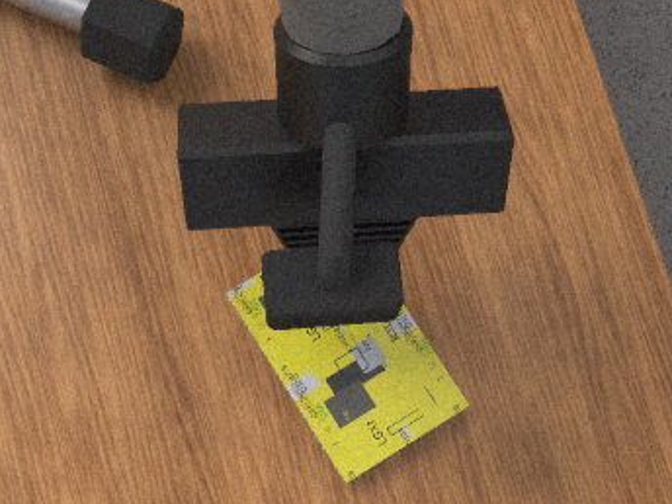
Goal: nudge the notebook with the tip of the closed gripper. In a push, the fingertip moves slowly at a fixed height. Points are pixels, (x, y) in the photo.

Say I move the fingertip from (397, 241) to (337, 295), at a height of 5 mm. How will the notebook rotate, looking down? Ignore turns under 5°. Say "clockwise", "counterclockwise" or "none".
counterclockwise
